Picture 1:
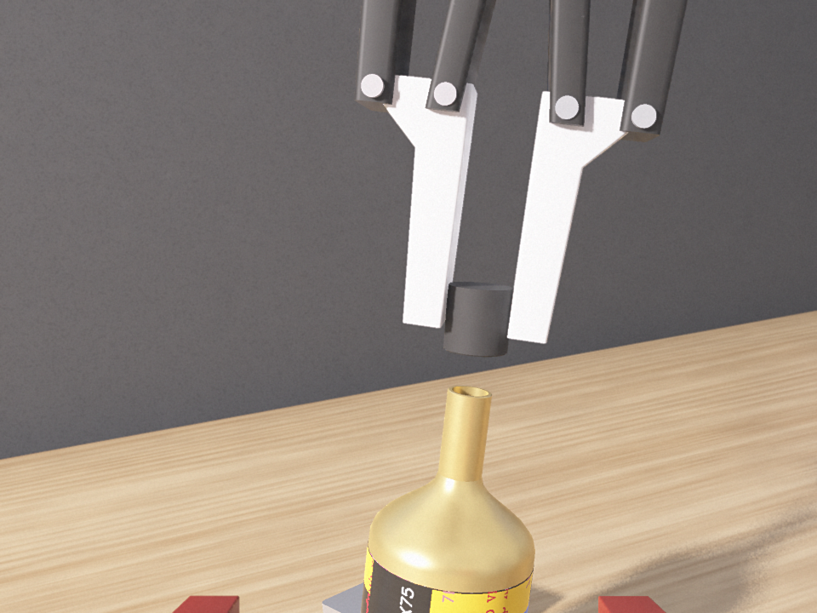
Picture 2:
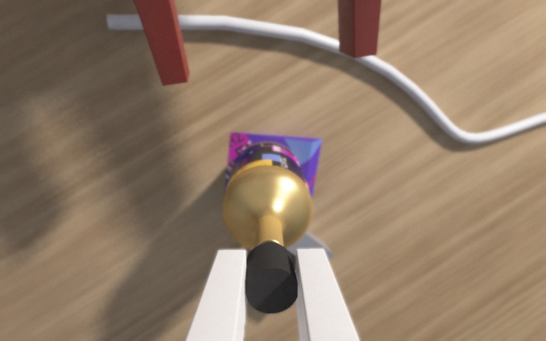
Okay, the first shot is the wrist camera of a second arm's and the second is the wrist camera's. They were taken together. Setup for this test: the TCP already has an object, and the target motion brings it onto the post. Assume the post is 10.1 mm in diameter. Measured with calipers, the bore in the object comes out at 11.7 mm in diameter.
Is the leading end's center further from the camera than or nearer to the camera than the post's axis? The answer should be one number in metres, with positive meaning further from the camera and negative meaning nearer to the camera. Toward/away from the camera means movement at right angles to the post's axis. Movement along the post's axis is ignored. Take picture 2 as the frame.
-0.002
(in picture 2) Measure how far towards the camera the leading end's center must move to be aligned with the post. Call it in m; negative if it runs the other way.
-0.002
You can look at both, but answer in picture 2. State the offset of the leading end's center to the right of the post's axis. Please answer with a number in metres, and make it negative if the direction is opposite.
0.000
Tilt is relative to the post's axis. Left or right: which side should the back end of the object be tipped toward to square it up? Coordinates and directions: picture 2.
Left
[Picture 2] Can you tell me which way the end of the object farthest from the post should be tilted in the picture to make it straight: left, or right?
Left
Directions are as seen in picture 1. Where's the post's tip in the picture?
[470, 391]
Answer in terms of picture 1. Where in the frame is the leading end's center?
[475, 350]
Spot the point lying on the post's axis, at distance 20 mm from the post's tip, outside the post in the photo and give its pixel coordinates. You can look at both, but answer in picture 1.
[480, 304]
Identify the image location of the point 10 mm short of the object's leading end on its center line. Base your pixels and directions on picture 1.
[478, 305]
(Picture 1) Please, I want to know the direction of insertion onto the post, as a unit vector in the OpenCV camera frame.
[-0.11, 0.98, 0.14]
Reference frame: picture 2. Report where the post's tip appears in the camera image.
[269, 253]
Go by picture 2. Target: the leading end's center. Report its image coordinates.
[269, 263]
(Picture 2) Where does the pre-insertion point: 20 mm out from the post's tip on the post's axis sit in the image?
[270, 289]
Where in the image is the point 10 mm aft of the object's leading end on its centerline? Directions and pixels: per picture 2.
[271, 282]
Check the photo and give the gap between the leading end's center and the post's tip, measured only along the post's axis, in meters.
0.010 m
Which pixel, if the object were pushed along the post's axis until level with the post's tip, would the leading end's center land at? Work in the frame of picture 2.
[268, 247]
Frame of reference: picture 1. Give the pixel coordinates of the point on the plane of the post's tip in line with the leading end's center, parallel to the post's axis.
[470, 393]
